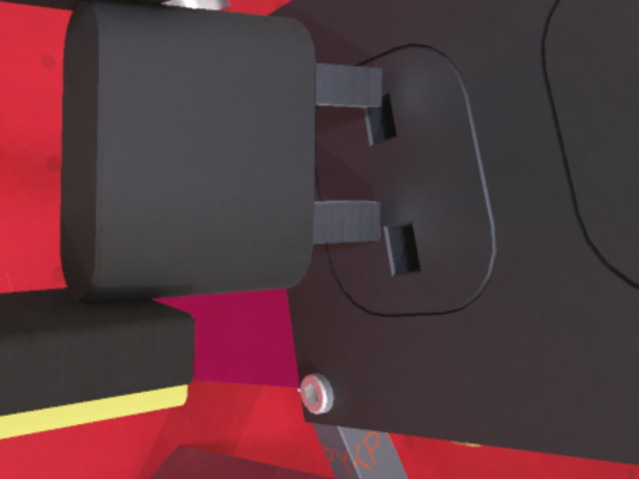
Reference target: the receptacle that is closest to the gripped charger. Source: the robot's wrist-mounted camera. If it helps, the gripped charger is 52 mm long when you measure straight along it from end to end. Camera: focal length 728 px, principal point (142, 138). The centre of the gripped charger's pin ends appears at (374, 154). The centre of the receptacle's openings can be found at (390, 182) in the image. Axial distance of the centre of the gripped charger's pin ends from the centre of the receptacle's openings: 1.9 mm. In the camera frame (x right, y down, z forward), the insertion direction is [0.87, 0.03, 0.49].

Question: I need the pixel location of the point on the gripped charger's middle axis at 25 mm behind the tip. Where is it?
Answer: (247, 152)
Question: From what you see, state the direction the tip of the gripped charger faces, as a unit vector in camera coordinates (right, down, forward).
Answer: [0.91, 0.02, 0.42]
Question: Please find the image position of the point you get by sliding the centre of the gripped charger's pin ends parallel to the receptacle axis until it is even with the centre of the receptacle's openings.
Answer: (382, 154)
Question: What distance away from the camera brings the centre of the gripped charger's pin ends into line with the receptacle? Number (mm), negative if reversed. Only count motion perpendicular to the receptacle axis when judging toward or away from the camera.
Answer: -1.7
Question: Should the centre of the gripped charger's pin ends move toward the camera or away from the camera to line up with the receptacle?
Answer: Toward
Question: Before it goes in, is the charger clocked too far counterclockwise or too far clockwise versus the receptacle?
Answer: clockwise
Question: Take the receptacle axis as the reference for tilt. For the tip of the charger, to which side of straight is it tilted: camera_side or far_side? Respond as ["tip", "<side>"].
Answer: ["tip", "camera_side"]
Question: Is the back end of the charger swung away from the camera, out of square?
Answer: Yes
